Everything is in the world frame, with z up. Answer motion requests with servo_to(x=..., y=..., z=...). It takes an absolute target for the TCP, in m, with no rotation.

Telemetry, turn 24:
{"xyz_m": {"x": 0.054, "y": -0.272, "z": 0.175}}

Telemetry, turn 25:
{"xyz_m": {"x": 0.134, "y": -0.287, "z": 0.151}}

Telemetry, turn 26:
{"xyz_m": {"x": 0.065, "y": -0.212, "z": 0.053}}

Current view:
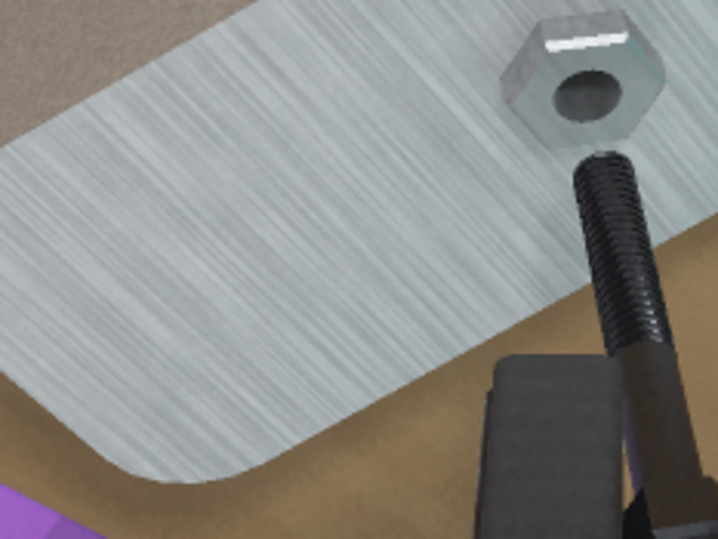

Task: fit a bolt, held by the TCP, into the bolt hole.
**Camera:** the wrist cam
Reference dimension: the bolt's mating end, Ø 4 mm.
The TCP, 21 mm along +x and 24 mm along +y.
servo_to(x=0.086, y=-0.188, z=0.053)

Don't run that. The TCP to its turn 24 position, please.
servo_to(x=0.054, y=-0.272, z=0.175)
